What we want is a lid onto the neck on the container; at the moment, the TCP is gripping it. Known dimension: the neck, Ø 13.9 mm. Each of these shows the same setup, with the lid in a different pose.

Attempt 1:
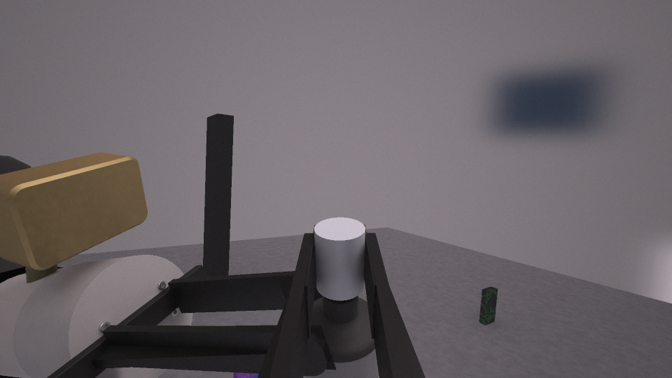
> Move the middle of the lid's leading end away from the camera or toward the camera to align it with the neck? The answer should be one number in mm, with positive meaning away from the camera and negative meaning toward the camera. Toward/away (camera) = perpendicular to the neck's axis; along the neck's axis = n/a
0.0
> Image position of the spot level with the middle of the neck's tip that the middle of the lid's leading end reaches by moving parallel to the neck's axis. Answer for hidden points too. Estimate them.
[340, 291]
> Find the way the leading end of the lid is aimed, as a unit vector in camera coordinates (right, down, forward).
[0.01, 0.94, 0.34]
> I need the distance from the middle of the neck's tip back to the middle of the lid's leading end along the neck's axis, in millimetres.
2.8 mm

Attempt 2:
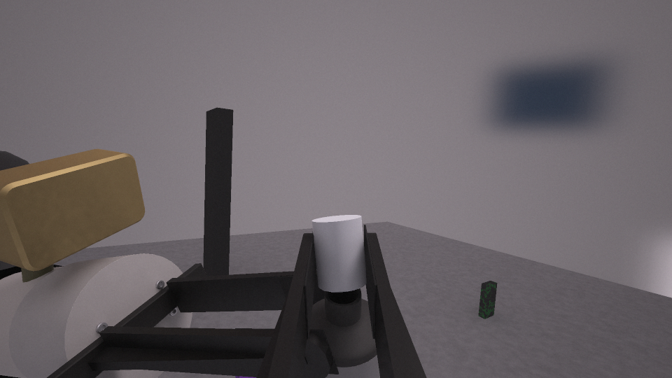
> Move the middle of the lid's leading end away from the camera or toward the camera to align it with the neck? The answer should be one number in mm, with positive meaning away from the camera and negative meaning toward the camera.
0.0
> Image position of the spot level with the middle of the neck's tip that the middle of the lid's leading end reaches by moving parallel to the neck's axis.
[342, 293]
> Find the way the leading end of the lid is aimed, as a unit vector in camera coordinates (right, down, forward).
[0.09, 1.00, 0.02]
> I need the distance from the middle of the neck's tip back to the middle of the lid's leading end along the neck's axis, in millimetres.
4.5 mm

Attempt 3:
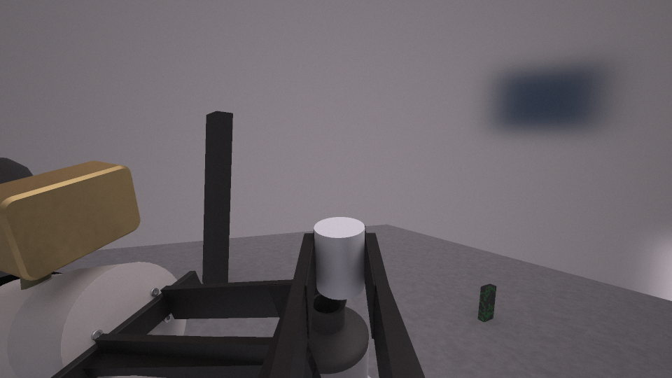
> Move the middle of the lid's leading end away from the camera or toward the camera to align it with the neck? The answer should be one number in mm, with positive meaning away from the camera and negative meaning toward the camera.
0.5
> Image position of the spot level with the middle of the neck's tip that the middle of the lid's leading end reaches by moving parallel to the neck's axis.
[340, 303]
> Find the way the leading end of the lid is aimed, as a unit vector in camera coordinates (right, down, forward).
[0.02, 0.95, 0.30]
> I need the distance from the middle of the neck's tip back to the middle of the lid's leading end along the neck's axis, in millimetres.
8.5 mm

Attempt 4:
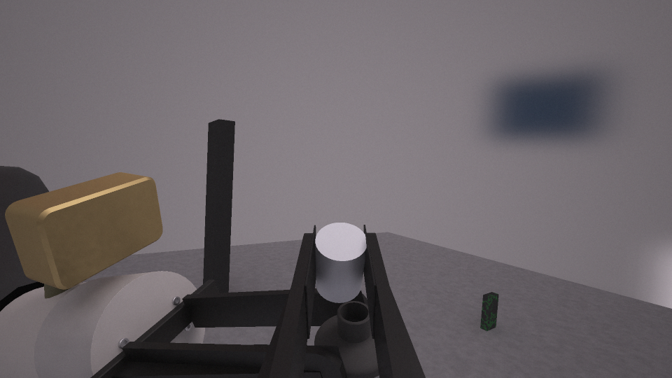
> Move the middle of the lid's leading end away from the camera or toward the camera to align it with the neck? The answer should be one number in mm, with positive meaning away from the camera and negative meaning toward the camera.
-2.0
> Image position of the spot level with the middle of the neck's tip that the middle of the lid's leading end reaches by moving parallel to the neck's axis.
[338, 308]
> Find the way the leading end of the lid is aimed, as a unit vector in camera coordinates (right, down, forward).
[-0.03, 0.79, 0.61]
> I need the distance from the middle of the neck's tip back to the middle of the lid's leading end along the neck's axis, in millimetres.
12.2 mm

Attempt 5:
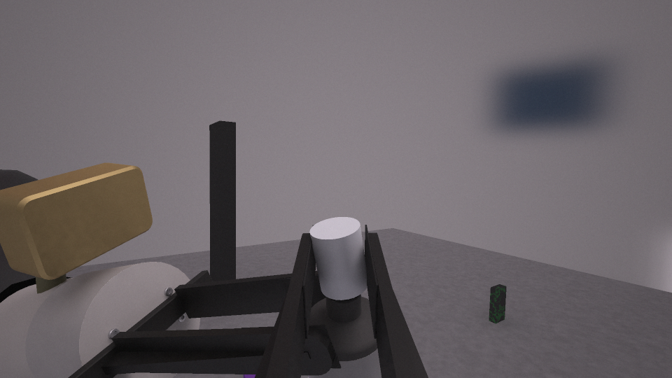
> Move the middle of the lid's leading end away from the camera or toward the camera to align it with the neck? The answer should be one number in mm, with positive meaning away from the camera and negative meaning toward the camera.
1.7
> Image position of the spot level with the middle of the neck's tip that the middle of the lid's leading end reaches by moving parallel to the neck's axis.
[345, 293]
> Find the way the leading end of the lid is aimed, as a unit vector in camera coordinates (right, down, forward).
[0.15, 0.94, 0.30]
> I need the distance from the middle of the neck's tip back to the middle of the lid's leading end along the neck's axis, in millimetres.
4.0 mm

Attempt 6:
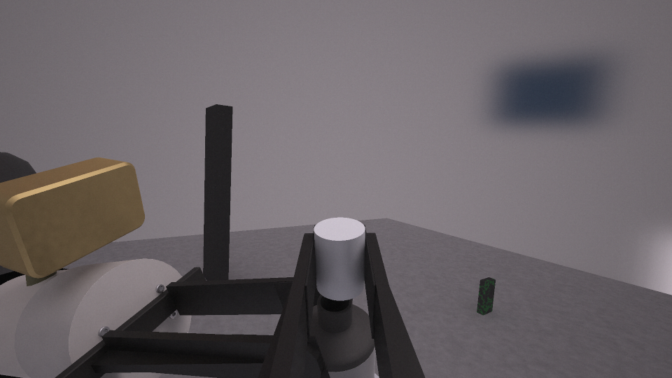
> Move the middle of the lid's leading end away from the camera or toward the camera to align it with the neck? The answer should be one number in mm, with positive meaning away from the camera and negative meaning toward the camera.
0.1
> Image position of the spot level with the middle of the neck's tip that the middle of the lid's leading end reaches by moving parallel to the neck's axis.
[340, 301]
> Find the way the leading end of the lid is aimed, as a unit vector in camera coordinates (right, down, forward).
[0.02, 0.94, 0.34]
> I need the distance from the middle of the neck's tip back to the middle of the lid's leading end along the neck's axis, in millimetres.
7.6 mm

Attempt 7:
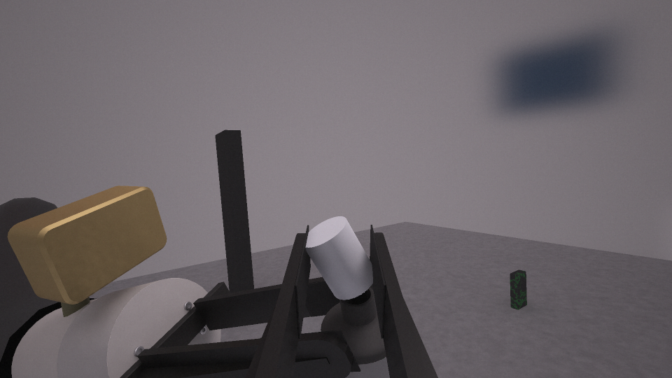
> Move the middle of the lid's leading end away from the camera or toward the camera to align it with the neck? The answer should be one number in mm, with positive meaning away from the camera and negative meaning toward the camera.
2.2
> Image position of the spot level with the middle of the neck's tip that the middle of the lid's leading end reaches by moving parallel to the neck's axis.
[357, 298]
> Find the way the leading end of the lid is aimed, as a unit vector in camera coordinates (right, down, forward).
[0.47, 0.84, 0.28]
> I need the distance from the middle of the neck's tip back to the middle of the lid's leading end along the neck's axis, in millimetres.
7.5 mm

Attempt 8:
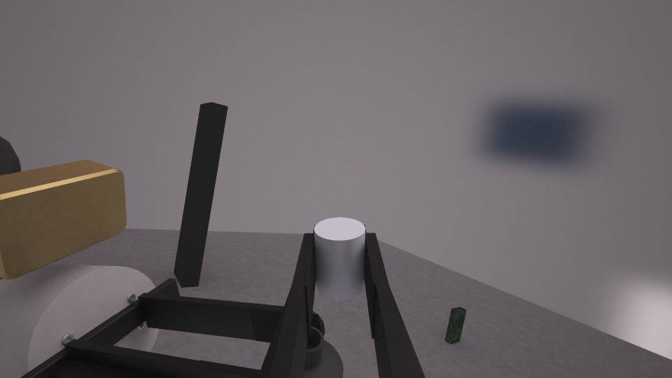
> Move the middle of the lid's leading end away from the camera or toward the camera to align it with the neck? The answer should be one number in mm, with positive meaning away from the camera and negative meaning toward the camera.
-3.1
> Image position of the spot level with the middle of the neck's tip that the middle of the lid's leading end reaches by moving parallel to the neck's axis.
[332, 335]
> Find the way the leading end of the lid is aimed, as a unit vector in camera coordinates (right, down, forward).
[0.01, 0.94, 0.34]
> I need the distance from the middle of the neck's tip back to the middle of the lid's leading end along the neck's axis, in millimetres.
24.3 mm
